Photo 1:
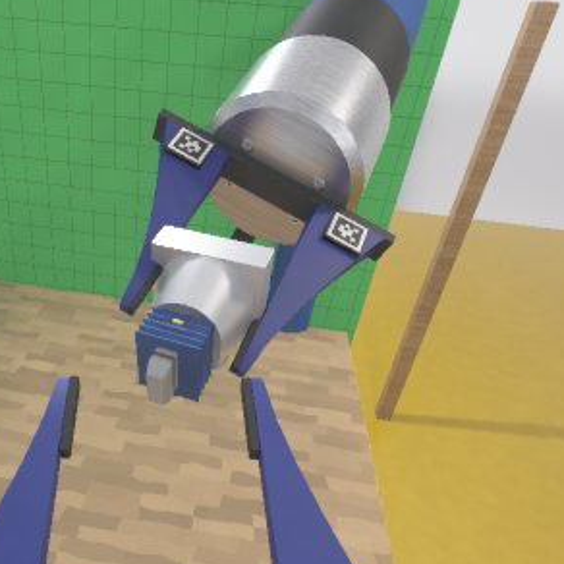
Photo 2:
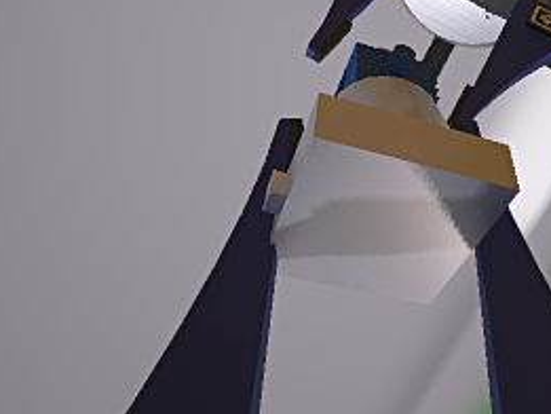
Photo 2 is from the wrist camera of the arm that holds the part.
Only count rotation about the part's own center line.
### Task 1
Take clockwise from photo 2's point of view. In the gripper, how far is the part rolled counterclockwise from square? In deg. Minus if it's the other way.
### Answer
-20

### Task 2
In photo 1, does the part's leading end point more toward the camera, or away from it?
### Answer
toward

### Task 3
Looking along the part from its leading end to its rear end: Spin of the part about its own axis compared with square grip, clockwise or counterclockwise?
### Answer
counterclockwise

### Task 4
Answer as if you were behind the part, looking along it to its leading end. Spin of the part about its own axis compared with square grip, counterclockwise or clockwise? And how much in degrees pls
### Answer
clockwise, 20°
